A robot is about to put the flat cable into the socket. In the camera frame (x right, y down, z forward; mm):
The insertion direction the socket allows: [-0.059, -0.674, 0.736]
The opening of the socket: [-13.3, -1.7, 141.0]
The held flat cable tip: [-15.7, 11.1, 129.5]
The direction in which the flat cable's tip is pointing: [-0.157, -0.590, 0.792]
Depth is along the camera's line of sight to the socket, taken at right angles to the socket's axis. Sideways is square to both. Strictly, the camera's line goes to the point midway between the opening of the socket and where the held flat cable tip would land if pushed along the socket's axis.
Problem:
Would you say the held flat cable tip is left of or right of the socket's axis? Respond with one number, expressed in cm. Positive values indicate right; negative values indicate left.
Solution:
-0.3

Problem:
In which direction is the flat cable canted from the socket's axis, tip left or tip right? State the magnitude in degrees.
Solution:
Left, 5°

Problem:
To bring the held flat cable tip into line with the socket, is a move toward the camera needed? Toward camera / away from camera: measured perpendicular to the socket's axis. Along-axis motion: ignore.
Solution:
Yes

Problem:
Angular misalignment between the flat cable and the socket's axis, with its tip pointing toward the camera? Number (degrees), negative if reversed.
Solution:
-6
